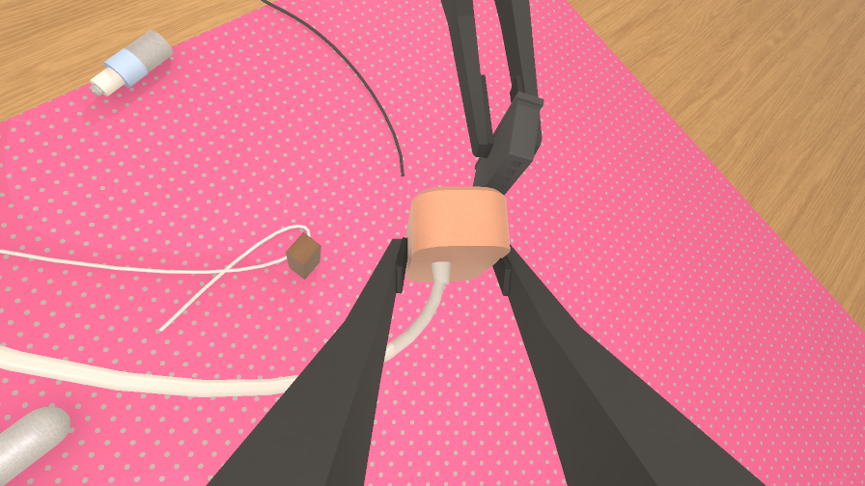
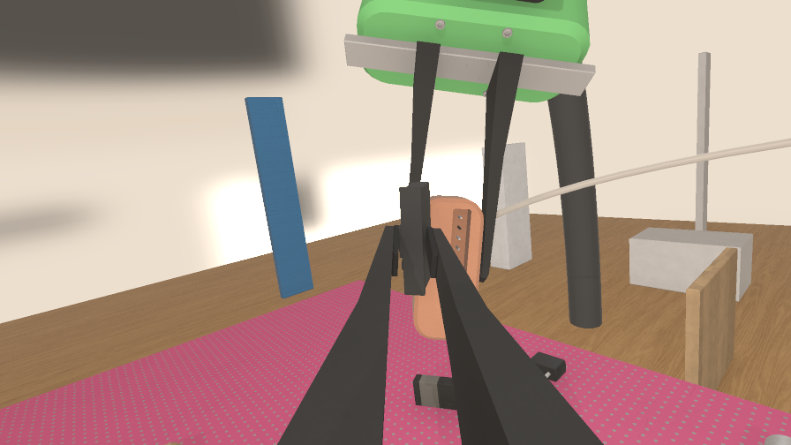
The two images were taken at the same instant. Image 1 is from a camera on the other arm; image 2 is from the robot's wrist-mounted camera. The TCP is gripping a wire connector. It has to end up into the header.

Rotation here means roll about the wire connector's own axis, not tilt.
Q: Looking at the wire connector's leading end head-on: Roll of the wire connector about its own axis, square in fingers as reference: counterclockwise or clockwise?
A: clockwise
